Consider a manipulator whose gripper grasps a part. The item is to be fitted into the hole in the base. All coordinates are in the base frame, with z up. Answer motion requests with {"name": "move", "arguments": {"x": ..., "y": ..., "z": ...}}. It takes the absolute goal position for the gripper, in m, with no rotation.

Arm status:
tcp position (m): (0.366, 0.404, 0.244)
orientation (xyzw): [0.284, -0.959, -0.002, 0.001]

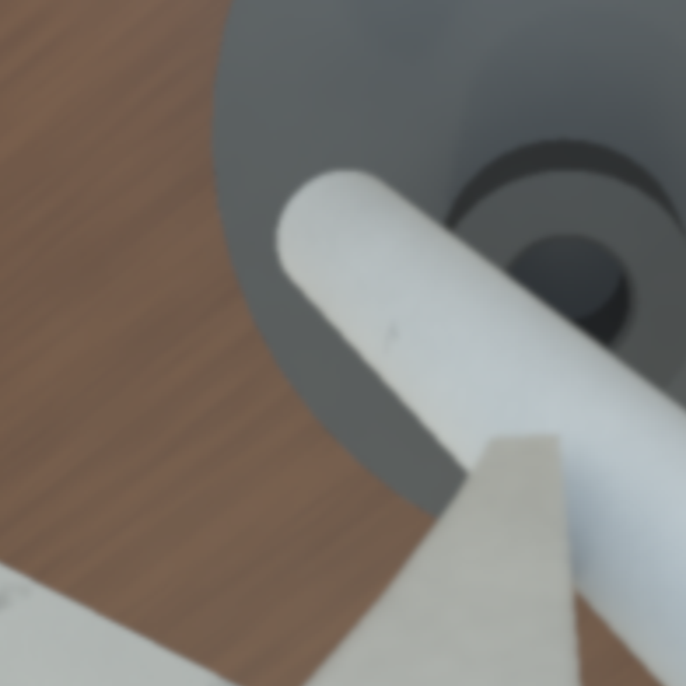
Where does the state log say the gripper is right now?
(0.366, 0.404, 0.244)
